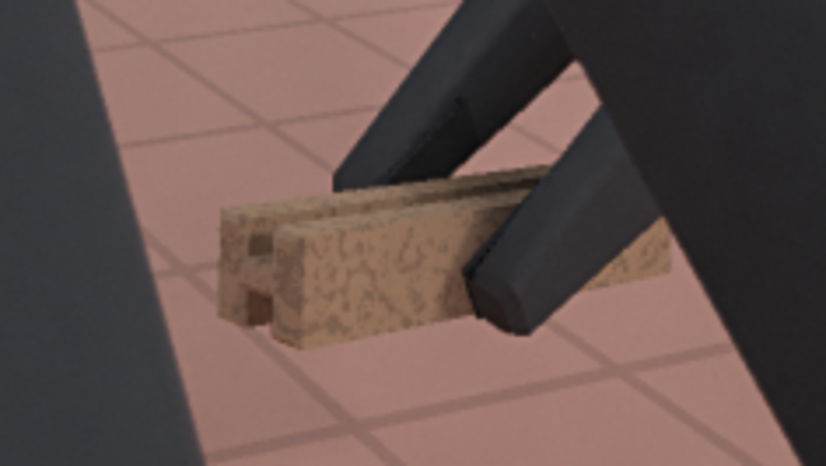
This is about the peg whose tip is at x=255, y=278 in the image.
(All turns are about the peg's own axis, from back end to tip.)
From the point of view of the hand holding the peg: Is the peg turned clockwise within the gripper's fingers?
Yes
